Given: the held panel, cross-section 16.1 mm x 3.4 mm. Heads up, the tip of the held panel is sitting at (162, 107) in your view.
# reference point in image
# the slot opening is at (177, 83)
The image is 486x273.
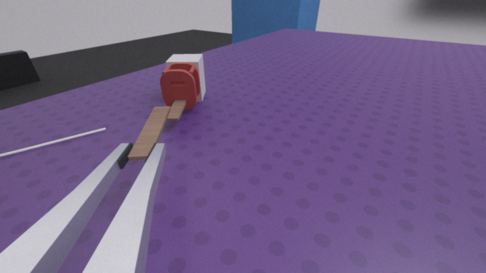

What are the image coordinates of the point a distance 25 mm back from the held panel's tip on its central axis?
(157, 119)

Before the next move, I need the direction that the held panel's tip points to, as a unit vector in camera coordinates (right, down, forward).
[-0.08, -0.53, 0.84]

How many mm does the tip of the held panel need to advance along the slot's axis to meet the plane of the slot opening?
Hard to tell from this far: roughly 57 to 90 mm. A closer look would help.

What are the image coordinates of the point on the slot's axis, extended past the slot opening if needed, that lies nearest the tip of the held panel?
(162, 108)

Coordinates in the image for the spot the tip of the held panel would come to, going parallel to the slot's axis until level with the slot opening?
(178, 83)

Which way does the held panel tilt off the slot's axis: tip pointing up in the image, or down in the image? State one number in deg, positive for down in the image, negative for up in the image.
0

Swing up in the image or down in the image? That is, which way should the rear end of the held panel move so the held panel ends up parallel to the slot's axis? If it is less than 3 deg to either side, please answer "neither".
neither

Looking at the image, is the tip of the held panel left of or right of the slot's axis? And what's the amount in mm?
1 mm right

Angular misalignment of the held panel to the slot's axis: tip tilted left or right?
left

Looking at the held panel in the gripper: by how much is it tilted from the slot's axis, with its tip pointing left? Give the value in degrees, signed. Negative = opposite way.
5
